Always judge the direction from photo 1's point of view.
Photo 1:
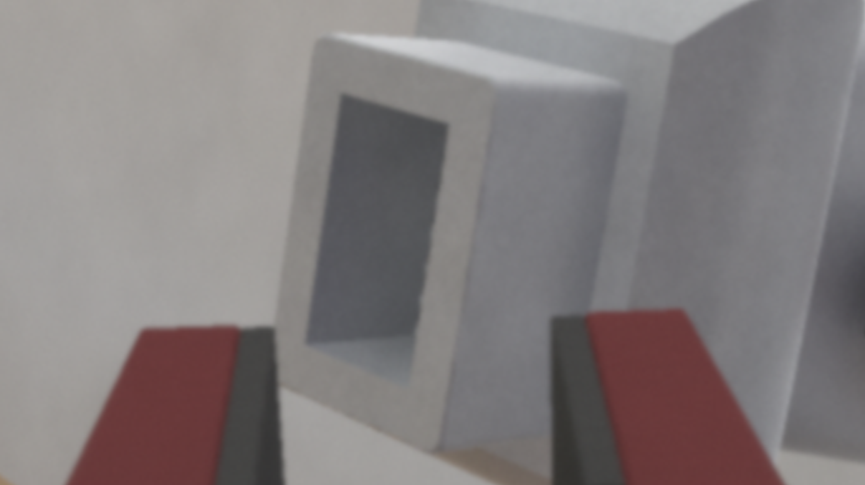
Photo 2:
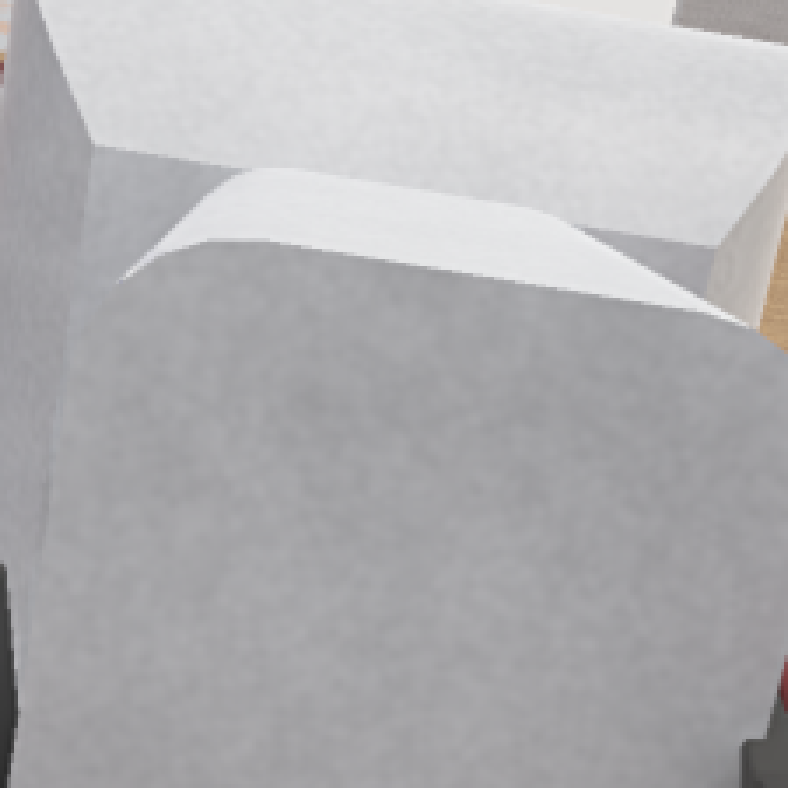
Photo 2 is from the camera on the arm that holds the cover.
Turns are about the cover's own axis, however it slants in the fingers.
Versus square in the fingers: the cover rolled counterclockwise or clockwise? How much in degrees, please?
Counterclockwise, 12°

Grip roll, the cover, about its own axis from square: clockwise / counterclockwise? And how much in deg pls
Counterclockwise, 12°
